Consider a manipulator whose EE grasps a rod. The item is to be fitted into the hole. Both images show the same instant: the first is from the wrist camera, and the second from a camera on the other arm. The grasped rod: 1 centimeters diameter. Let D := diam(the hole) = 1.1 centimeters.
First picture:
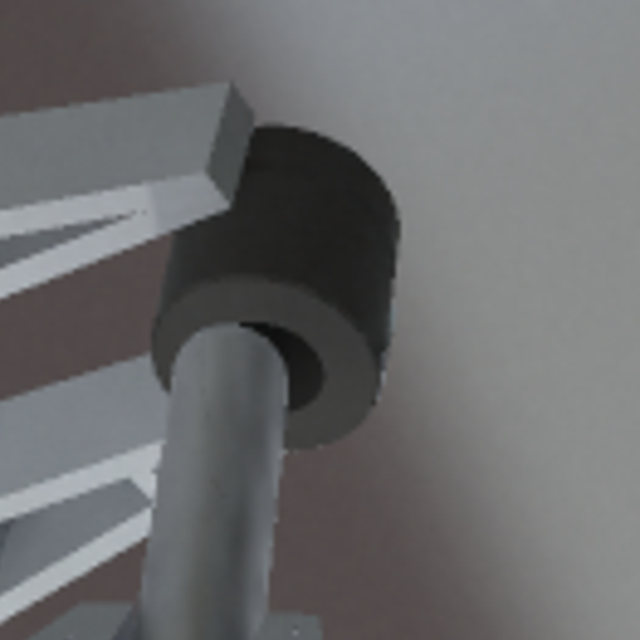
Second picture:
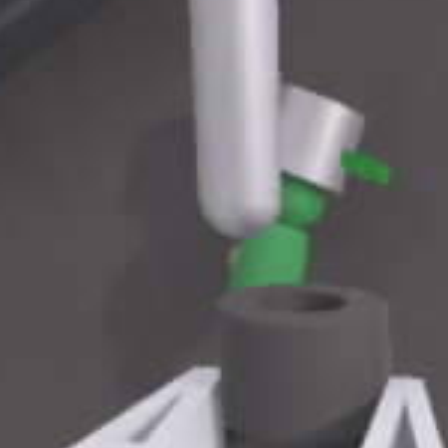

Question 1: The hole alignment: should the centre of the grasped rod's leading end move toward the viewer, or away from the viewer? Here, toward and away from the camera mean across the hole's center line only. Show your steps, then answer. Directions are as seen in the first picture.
The first picture: leading end at (235, 346), hole at (265, 368)
The second picture: leading end at (241, 237), hole at (303, 301)
Let g be the gap along the axis, d the offset away from the first picture's camera, and s the offset to the right in the first picture
s ≈ -3.0 mm
In the first picture it looks -1.3 mm out along the axis: 0.67 g + 0.74 d + 0.01 s = -1.3
In the second picture it looks 7.9 mm out along the axis: 0.97 g - 0.19 d + 0.14 s = 7.9
Solving: g = 7.0 mm, d = -8.1 mm
So: Away
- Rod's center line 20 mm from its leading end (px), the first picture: (215, 503)
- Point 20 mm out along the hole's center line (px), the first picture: (239, 520)
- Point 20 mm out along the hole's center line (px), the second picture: (296, 137)
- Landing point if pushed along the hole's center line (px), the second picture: (244, 292)
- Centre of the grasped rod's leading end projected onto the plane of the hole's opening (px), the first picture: (245, 294)
